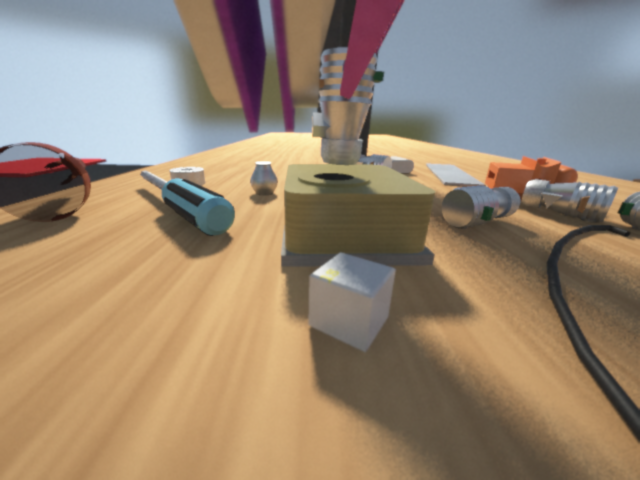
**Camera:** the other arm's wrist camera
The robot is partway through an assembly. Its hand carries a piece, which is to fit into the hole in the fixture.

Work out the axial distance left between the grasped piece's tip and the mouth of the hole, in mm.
5.7 mm
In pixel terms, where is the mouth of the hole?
(333, 176)
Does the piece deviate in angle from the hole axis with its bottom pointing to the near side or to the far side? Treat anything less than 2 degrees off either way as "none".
none
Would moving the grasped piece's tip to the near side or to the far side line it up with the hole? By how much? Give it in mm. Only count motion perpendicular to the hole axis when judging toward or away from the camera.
Unclear from this view: somewhere between 9.0 mm to the near side and 1.0 mm to the far side. I'd look again from closer, or from another side.
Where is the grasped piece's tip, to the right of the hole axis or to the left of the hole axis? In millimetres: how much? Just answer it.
right, 2.3 mm
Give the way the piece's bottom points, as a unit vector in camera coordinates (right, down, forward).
[-0.05, 0.92, 0.39]
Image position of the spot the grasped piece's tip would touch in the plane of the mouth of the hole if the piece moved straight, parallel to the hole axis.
(338, 175)
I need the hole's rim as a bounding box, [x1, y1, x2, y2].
[313, 172, 354, 180]
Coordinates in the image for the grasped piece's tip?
(339, 162)
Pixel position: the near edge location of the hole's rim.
(333, 180)
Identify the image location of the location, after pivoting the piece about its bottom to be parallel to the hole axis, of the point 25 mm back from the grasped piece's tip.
(343, 99)
